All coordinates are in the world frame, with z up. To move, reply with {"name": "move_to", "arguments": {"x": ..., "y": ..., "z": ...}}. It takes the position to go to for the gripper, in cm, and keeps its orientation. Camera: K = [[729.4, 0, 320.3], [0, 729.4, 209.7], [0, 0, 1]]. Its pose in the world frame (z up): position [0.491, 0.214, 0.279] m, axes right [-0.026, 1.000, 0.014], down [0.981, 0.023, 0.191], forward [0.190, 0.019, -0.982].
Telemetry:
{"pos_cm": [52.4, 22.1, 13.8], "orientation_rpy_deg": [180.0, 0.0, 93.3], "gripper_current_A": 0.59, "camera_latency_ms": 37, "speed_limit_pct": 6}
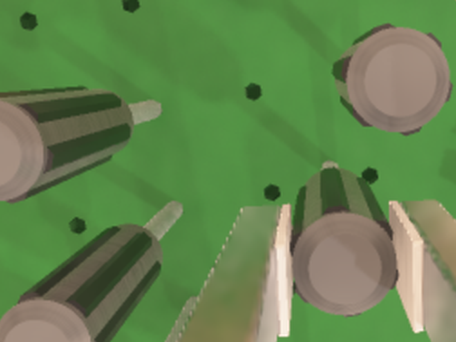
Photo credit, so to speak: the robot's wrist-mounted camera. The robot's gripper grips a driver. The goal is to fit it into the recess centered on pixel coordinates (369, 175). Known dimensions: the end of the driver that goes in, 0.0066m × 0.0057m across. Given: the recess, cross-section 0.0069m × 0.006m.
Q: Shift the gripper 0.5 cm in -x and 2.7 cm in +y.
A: {"name": "move_to", "arguments": {"x": 51.9, "y": 24.8, "z": 13.8}}
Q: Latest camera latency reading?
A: 37 ms
